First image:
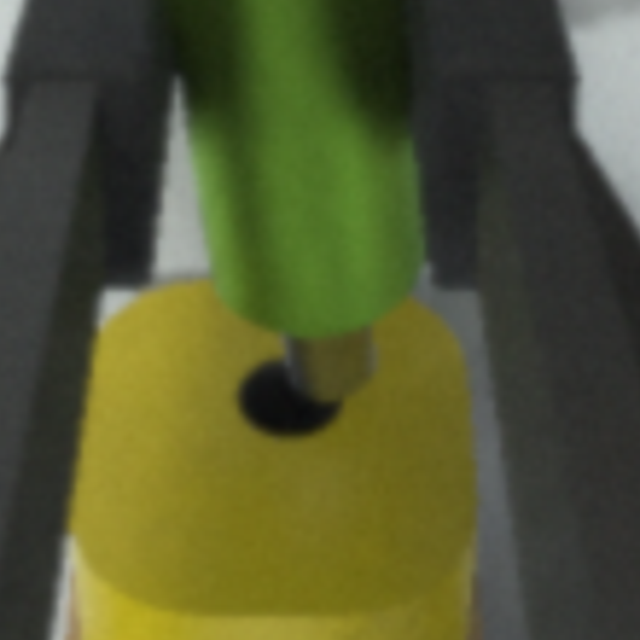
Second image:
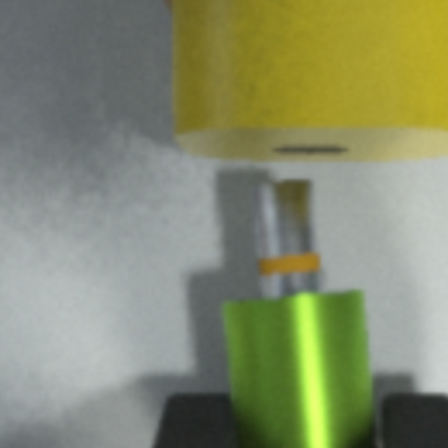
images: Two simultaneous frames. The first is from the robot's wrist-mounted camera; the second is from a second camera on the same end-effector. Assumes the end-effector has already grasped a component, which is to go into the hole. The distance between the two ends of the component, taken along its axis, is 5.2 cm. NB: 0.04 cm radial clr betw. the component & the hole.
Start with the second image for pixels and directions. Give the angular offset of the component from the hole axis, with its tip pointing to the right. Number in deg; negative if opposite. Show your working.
Tip at (281,182)
20 mm back along its center line: (303,402)
If it were straight, that would be at (282,403)
The difference has a component of 20.8 px to the right
At about 10.82 px/mm, that's 20.8 / 10.82 = 1.9 mm
Its back end leans asin(1.9 / 20) = 5° that way, so its tip points to the left
Final answer: -5
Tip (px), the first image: (331,367)
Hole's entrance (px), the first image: (290,396)
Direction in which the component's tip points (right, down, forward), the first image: [0.10, 0.77, 0.63]
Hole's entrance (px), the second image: (310,150)
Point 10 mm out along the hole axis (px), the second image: (310,262)
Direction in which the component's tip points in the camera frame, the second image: [-0.10, -0.99, -0.12]
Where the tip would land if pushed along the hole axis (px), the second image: (281,150)
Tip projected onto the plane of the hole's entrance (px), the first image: (331,398)

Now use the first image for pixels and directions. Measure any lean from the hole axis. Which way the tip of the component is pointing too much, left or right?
It points too much to the right.

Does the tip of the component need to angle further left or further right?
Further left

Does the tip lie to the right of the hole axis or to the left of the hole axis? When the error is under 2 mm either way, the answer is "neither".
Right

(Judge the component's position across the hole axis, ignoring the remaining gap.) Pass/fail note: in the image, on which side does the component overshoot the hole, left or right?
Right
